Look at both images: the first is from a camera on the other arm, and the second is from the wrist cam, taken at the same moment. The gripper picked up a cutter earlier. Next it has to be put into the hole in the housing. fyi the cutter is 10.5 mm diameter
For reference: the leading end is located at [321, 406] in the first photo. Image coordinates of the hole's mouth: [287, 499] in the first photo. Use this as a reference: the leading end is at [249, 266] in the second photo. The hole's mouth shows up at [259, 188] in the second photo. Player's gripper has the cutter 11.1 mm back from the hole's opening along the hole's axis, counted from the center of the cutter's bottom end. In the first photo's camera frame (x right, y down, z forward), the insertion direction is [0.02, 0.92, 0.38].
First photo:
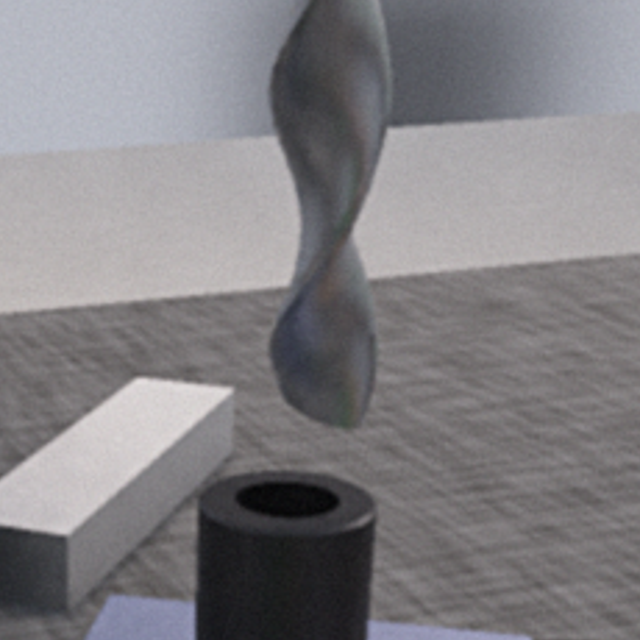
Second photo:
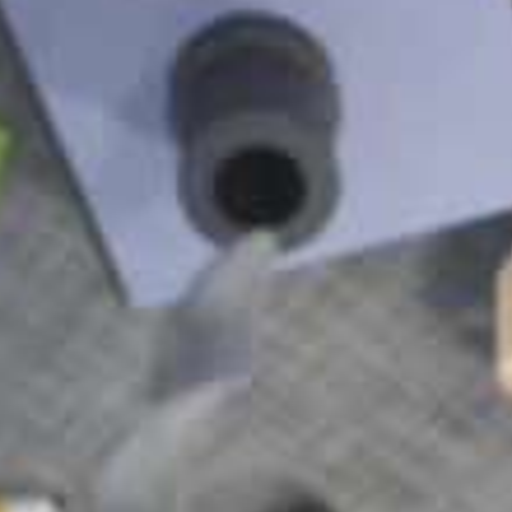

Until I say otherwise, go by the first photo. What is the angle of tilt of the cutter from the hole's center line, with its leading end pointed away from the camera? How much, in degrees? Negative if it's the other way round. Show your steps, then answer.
If it were straight, the cutter would be seen about 72° from end-on
It's seen about 56° from end-on
Its tail end leans 72 - 56 = 16° toward the camera, so its leading end points away from the camera
=> 16
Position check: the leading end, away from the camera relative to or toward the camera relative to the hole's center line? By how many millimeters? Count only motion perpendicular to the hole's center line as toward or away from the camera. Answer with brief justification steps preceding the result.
The first photo: leading end at [321, 406], hole at [287, 499]
The second photo: leading end at [249, 266], hole at [259, 188]
Let g be the gap along the axis, d the offset away from the first photo's camera, and s the offset to the right in the first photo
s ≈ 2.9 mm
In the first photo it looks 9.4 mm out along the axis: 0.93 g + 0.36 d = 9.4
In the second photo it looks -1.5 mm across the axis (right is positive): 0.94 d + 0.35 s = -1.5
Solving: g = 11.1 mm, d = -2.7 mm
=> toward, 2.7 mm
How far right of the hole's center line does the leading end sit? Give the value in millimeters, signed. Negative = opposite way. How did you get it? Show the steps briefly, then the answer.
Leading end at [321, 406], hole at [287, 499]
Gap along the axis ≈ 11.1 mm
Pushed straight in, it lands at [315, 509]
Its miss has a component of 29.0 px right
Scale that way ≈ 9.82 px/mm
Offset = 29.0 / 9.82 = 3.0 mm
=> 3.0
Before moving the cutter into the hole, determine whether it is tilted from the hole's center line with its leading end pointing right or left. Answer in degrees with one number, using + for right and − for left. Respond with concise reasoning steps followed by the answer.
Leading end at [321, 406]
30 mm back along its center line: [328, 125]
If it were straight, that would be at [338, 97]
The difference has a component of 9.0 px left
At about 11.25 px/mm, that's 9.0 / 11.25 = 0.8 mm
Its tail end leans asin(0.8 / 30) = 2° that way, so its leading end points right
=> 2
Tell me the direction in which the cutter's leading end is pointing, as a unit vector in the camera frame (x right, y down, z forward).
[0.10, 0.78, 0.62]
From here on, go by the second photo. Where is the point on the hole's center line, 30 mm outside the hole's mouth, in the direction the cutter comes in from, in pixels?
[268, 332]
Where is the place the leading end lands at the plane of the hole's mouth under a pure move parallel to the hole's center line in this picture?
[247, 218]
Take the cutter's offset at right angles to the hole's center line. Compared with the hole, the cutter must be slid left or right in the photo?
Right
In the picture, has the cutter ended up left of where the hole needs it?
Yes
